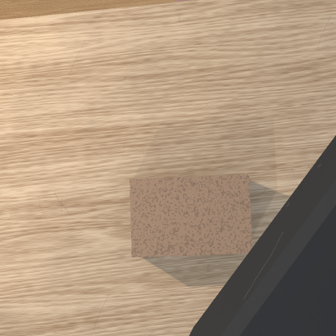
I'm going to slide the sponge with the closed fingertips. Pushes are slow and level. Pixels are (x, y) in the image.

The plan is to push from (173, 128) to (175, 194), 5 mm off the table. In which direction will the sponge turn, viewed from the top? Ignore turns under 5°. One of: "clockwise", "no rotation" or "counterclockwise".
counterclockwise
